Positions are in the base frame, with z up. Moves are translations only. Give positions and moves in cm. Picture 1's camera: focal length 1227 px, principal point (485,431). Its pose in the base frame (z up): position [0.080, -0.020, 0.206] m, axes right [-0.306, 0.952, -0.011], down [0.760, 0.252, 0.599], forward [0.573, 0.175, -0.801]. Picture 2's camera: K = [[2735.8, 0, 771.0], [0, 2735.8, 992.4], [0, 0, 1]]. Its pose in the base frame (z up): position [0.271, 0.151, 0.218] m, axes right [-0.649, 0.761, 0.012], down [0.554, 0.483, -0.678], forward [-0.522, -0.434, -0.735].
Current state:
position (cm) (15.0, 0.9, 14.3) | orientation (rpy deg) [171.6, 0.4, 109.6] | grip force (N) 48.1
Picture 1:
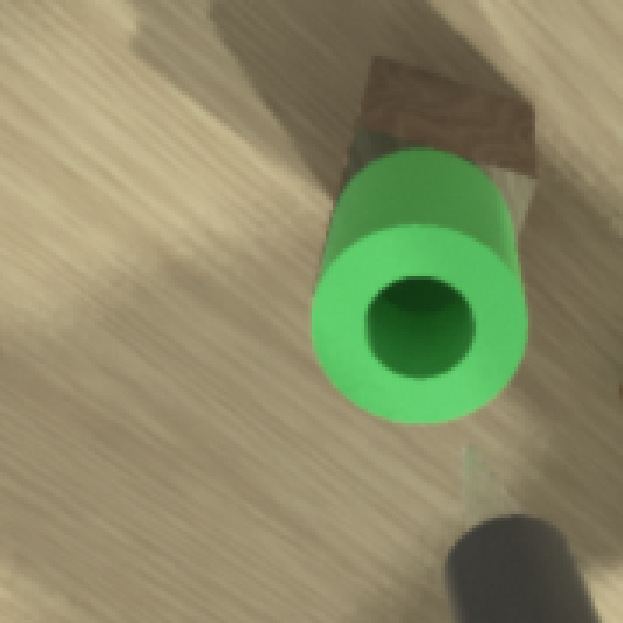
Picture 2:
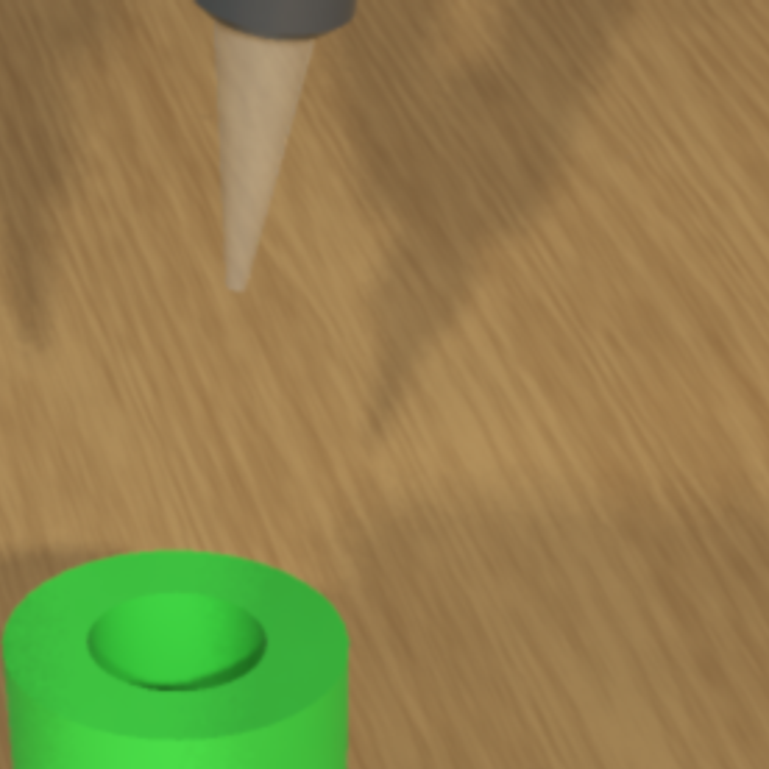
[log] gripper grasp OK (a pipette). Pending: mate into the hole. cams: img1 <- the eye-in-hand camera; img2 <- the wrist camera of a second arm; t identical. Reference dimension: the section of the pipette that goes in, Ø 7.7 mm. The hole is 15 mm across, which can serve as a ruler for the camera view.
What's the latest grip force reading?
48.1 N
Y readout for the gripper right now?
0.9 cm
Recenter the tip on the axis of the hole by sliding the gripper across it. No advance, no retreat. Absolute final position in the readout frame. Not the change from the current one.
(15.2, 0.4, 14.3)
